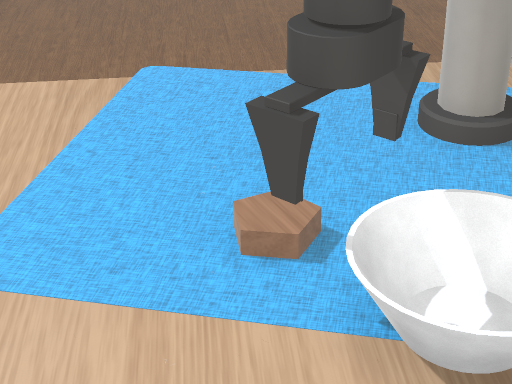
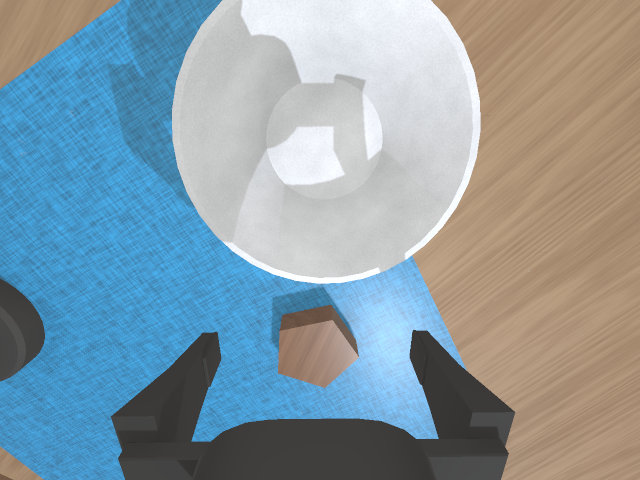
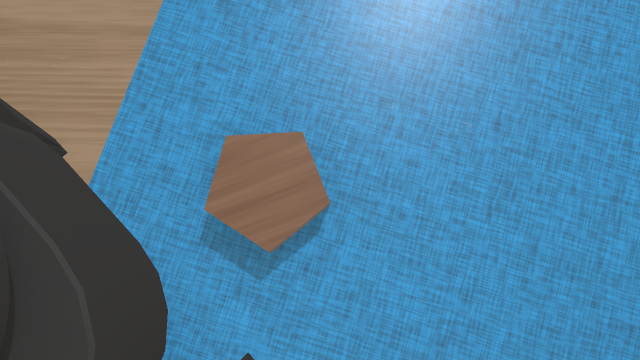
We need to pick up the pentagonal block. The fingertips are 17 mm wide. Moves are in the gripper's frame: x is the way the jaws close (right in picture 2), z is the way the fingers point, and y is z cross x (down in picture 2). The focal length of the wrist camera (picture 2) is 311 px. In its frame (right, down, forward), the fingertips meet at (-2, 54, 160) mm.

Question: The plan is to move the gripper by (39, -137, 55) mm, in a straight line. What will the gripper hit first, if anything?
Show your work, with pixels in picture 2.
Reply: Path of the gripper's tip: (315, 344) to (387, 59)
Height above the table: 73 mm to 18 mm
After 58 mm, a finger hits the bowl at (442, 218).
Answer: The bowl
